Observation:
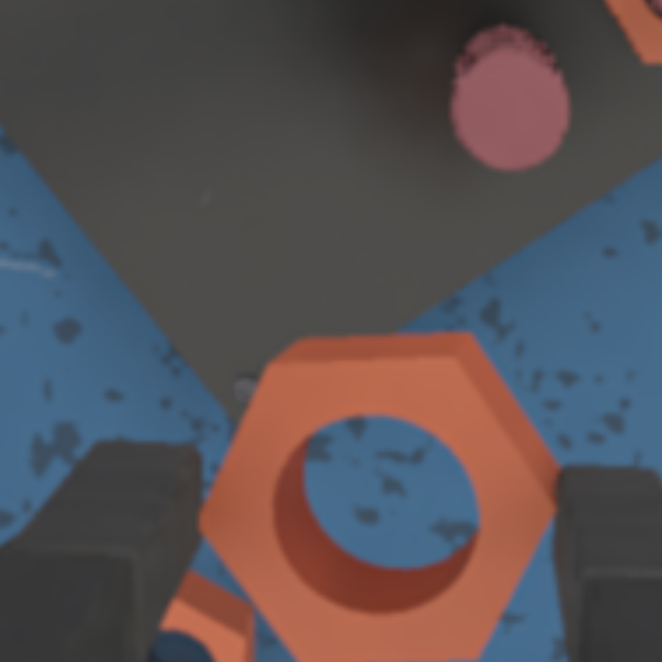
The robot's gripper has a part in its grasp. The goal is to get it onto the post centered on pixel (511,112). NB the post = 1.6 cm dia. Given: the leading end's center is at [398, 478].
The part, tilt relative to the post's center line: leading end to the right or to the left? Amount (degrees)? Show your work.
Leading end at [398, 478]
10 mm back along its center line: [382, 505]
If it were straight, that would be at [393, 518]
The difference has a component of 10.4 px to the left
At about 12.0 px/mm, that's 10.4 / 12.0 = 0.9 mm
Its rear end leans asin(0.9 / 10) = 5° that way, so its leading end points to the right
Answer: Right, 5 degrees

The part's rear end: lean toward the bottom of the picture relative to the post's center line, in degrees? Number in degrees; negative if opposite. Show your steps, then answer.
Leading end at [398, 478]
10 mm back along its center line: [382, 505]
If it were straight, that would be at [393, 518]
The difference has a component of 13.2 px toward the top of the picture
At about 11.11 px/mm, that's 13.2 / 11.11 = 1.2 mm
Its rear end leans asin(1.2 / 10) = 7° that way, so its leading end points toward the bottom of the picture
Answer: -7

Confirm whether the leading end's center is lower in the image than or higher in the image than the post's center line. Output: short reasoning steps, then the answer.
Leading end at [398, 478], post at [511, 112]
Gap along the axis ≈ 87.1 mm
Pushed straight on, it lands at [425, 260]
Its miss has a component of 146.8 px toward the bottom of the picture
Scale that way ≈ 7.49 px/mm
Offset = 146.8 / 7.49 = 19.6 mm
Answer: Lower

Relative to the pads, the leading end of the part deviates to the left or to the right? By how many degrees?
Right, 6 degrees

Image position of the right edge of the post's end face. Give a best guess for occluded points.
[565, 111]

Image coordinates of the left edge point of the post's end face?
[456, 113]

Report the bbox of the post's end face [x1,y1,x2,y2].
[456, 55, 565, 167]

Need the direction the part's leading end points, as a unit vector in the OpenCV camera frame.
[-0.01, -0.31, 0.95]

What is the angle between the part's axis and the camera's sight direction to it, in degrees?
16 degrees
